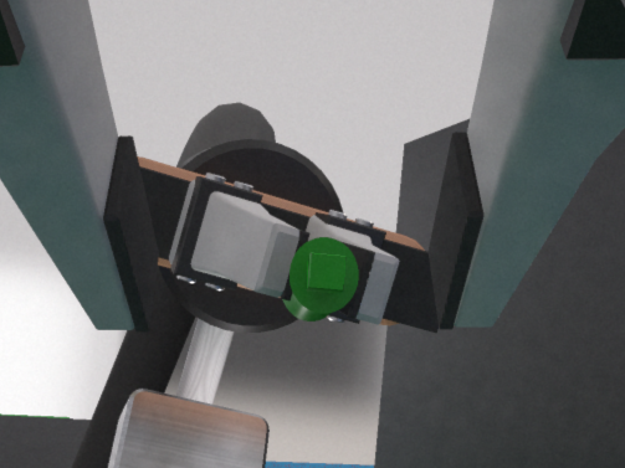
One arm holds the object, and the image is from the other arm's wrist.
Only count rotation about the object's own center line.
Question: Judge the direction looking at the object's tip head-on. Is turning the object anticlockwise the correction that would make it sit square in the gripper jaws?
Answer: No
